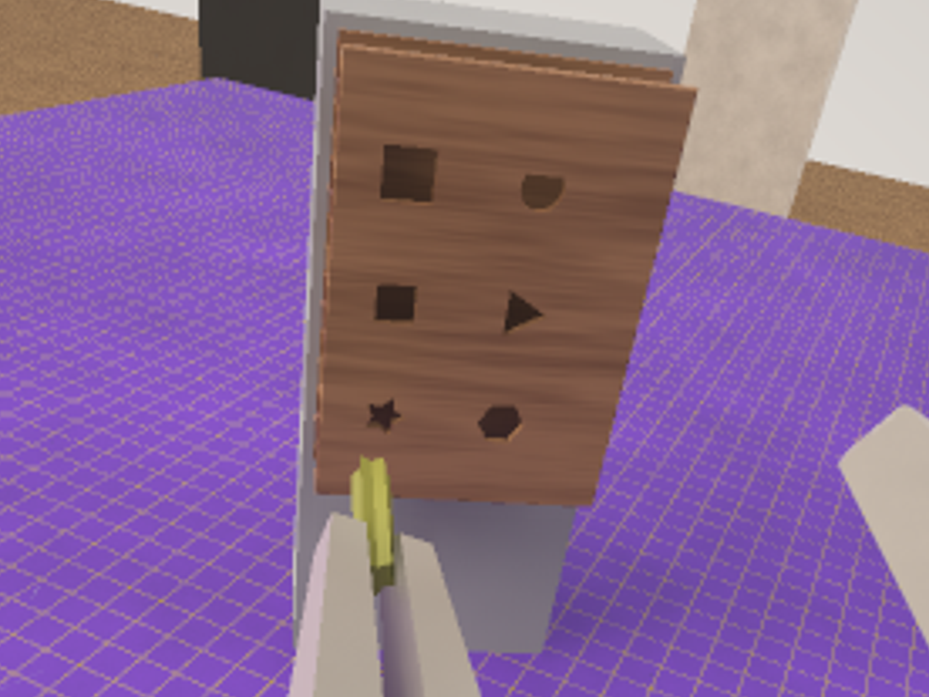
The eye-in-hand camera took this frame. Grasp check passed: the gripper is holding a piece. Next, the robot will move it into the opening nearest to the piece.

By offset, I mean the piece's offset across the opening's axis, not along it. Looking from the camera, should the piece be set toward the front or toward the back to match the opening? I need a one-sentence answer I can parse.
It should be set toward the front.

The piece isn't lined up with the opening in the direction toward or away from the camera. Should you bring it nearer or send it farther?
Nearer

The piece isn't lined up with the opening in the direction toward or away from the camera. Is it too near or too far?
Too far

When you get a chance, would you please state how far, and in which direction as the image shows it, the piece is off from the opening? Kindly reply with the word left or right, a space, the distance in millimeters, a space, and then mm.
left 4.0 mm

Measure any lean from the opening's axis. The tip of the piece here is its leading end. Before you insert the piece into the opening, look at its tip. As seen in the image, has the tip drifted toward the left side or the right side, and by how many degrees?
The right side, 2 degrees

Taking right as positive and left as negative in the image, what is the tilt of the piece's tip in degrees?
2°

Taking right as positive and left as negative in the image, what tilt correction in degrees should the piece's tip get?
-2°

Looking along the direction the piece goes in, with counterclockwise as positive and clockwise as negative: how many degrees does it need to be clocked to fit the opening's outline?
16°

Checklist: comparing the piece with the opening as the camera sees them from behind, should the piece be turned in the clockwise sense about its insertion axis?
No

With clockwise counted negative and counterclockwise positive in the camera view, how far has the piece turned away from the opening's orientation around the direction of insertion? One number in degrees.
-16°
